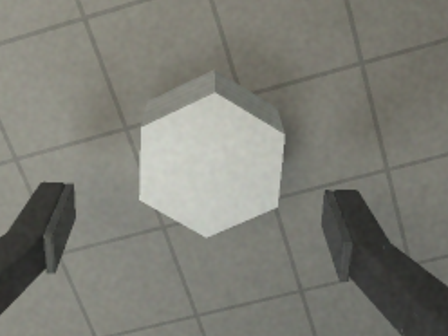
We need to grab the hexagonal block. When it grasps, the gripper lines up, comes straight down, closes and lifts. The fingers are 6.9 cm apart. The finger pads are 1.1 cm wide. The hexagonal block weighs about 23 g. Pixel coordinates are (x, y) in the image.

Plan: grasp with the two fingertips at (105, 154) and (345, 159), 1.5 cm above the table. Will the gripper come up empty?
No.
